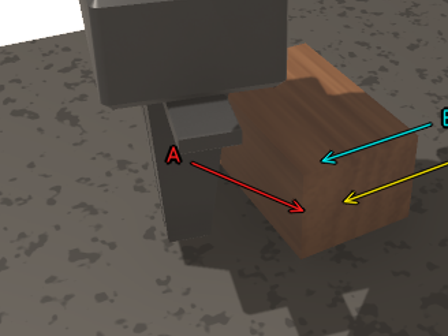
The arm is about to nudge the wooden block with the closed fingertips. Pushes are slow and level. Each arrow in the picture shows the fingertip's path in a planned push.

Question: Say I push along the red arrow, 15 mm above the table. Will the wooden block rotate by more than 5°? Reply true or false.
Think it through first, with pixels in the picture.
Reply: The push goes from [192, 163] to [302, 210].
In the picture, it goes mostly right.
The center of mass is at [303, 141]. Projected to the push's height, it's at [302, 155].
The push's line passes below the center of mass.
Pushing right, below the center of mass, turns it counterclockwise.
Answer: true
